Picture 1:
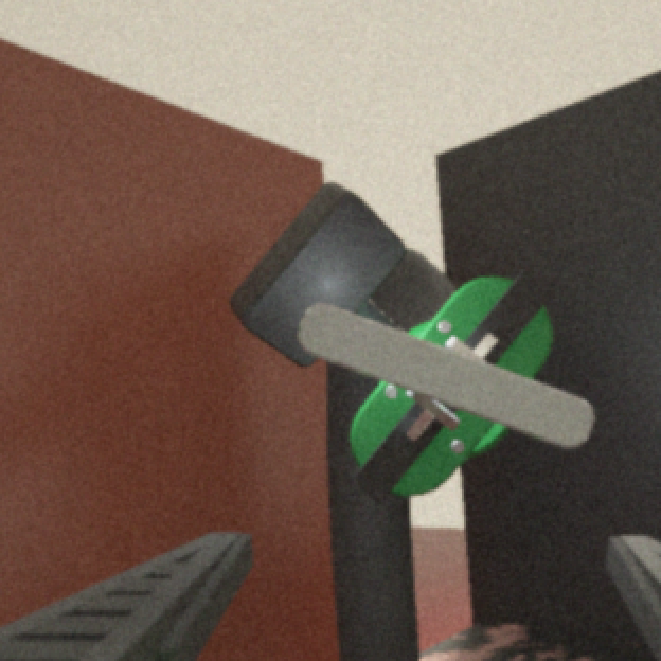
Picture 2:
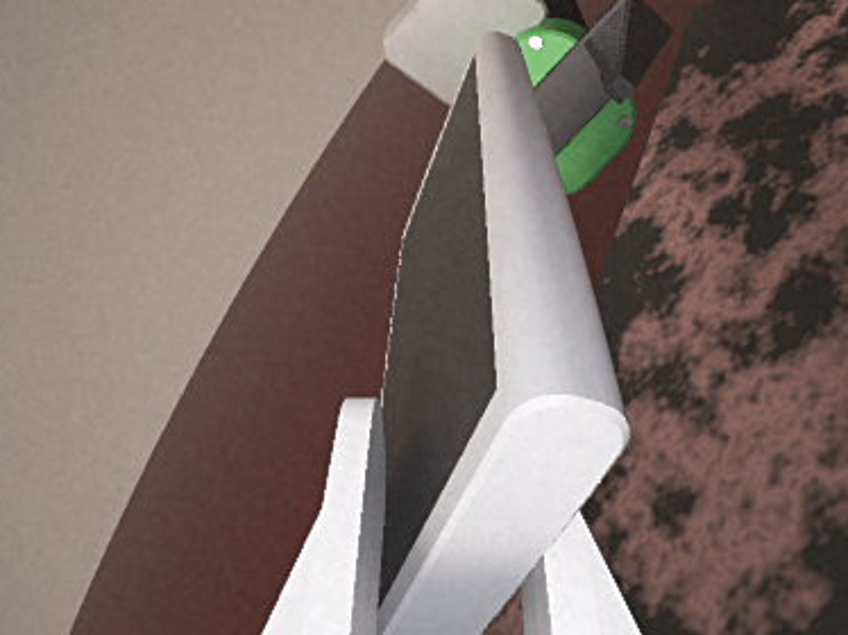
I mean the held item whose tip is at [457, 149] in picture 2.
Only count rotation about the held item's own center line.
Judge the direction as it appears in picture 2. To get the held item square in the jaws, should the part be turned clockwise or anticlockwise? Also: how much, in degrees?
anticlockwise, 19 degrees
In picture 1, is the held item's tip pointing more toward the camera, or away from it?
toward
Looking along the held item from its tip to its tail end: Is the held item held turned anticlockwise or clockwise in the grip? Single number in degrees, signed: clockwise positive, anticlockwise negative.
-19
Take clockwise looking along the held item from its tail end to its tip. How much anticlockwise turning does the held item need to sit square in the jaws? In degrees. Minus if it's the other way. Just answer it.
19
